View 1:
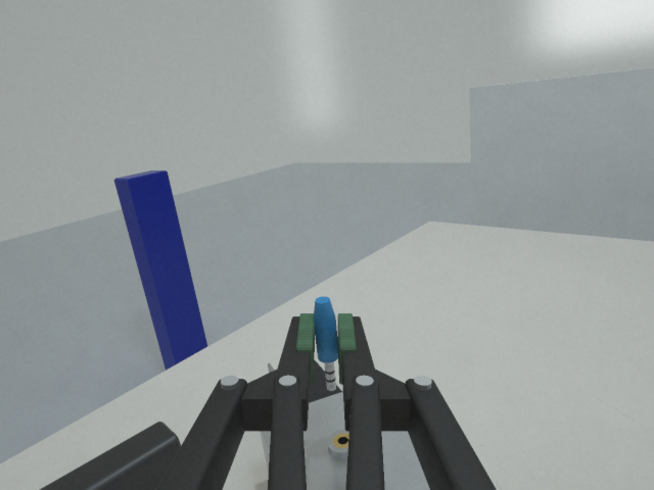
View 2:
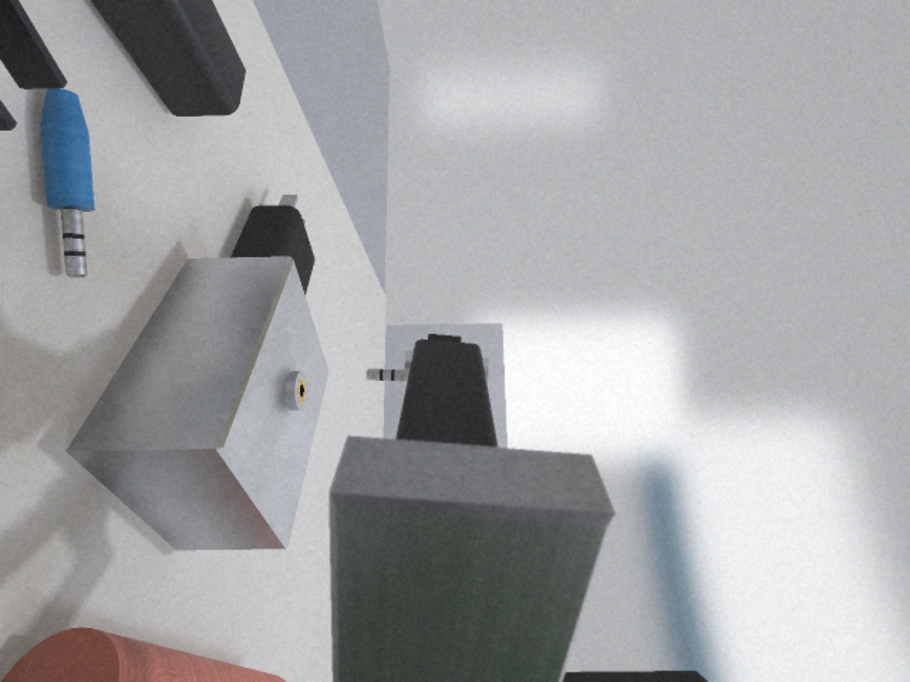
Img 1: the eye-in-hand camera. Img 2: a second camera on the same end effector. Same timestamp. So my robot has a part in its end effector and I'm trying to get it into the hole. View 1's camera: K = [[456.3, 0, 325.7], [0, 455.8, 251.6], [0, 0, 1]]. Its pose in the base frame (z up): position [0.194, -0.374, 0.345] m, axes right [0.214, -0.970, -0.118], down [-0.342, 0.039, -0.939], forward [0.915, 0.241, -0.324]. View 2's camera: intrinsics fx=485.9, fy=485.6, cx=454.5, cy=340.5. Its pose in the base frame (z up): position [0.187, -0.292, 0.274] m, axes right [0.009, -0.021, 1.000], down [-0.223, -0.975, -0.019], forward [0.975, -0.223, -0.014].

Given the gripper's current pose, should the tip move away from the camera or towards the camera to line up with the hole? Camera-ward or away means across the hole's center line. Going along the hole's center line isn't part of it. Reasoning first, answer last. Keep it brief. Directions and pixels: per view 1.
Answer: View 1: tip at (331, 388), hole at (343, 440)
View 2: tip at (366, 374), hole at (301, 390)
Let g be the gap along the axis, d the offset away from view 1's camera, and s the offset to the right in view 1
s ≈ -1.6 mm
In view 1 it looks 17.7 mm out along the axis: 0.75 g + 0.66 d = 17.7
In view 2 it looks 18.8 mm out along the axis: 0.95 g + 0.26 d + 0.18 s = 18.8
Solving: g = 18.5 mm, d = 5.8 mm
So: Towards

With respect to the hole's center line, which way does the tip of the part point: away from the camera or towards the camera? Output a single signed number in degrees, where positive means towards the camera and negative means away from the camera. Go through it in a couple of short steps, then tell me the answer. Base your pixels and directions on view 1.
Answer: If it were straight, the part would be seen about 54° from end-on
It's seen about 52° from end-on
Its back end leans 54 - 52 = 2° towards the camera, so its tip points away from the camera
So: -2

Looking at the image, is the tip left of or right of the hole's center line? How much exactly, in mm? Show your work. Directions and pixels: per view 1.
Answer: Tip at (331, 388), hole at (343, 440)
Gap along the axis ≈ 18.5 mm
Pushed straight in, it lands at (337, 430)
Its miss has a component of 4.3 px left
Scale that way ≈ 2.7 px/mm
Offset = 4.3 / 2.7 = 1.6 mm
So: Left, 1.6 mm

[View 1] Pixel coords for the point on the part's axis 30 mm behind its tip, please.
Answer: (324, 316)

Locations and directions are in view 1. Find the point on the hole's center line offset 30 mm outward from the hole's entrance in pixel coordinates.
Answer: (333, 370)

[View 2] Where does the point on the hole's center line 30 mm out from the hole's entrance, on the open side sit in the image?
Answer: (403, 388)

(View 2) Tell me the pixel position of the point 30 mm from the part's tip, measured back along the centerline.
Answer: (465, 377)

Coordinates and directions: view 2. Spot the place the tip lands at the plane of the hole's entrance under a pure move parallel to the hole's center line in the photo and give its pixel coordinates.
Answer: (306, 375)
